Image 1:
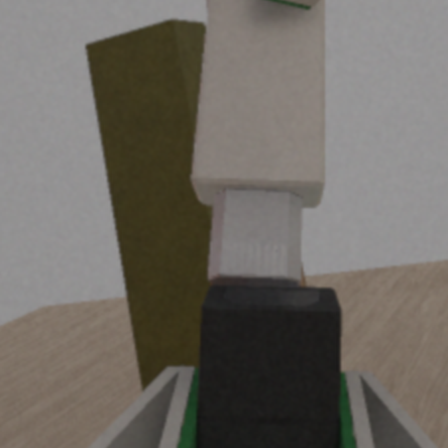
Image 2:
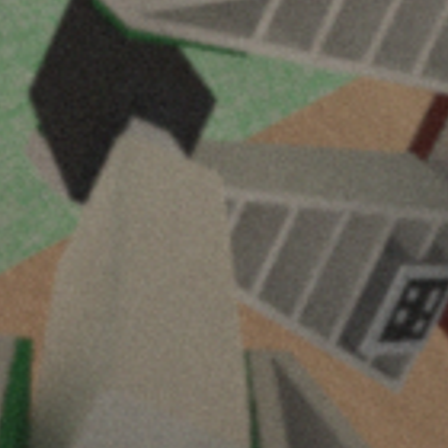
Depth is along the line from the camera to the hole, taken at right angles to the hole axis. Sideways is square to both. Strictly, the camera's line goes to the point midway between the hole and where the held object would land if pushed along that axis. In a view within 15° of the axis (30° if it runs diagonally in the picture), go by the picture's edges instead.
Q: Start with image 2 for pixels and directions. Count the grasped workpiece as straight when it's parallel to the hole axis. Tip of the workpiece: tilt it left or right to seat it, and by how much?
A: Left by 12.9°
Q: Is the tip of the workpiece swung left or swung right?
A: It's swung right.
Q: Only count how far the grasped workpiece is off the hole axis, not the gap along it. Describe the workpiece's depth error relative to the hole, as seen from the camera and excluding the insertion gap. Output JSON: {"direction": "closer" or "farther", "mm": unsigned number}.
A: {"direction": "farther", "mm": 1.6}
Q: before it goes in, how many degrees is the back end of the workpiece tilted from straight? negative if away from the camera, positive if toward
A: +16.3°
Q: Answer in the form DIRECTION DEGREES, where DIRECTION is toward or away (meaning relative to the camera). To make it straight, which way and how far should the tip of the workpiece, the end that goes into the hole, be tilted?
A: toward 16.3
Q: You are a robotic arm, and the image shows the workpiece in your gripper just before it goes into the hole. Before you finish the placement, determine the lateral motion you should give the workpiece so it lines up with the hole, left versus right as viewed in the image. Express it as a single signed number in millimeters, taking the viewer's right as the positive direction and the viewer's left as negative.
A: +1.7 mm
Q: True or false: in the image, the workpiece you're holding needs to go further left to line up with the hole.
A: False
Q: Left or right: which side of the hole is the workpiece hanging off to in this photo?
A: left
